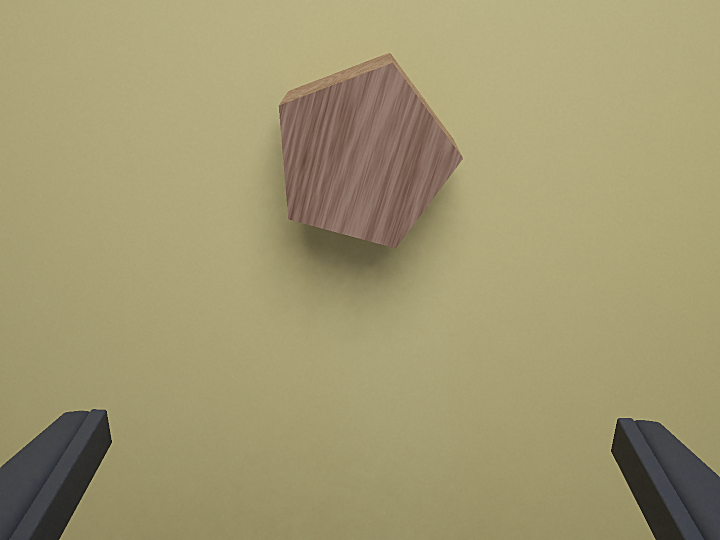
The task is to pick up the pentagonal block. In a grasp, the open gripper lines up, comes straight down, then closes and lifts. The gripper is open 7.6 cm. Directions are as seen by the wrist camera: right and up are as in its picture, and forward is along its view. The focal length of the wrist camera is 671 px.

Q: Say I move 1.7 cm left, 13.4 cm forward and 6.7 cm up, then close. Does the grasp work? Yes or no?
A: No

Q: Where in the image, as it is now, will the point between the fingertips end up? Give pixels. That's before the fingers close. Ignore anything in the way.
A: (311, 146)

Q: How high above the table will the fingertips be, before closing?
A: 0.5 cm

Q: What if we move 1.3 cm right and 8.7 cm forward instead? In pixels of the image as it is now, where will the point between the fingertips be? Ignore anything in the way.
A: (408, 355)

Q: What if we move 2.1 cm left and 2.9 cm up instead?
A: (221, 238)
